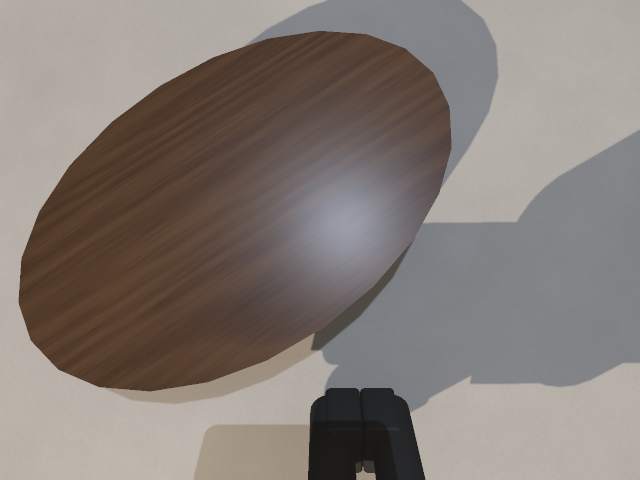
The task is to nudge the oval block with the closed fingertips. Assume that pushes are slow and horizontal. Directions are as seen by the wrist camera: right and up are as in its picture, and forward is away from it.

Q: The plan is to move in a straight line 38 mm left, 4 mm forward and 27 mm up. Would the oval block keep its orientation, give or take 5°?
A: No.

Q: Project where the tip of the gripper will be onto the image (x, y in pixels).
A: (237, 317)

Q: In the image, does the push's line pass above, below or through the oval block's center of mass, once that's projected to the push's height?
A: Below it

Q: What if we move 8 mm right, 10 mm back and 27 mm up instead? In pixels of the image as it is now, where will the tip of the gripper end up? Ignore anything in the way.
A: (390, 325)
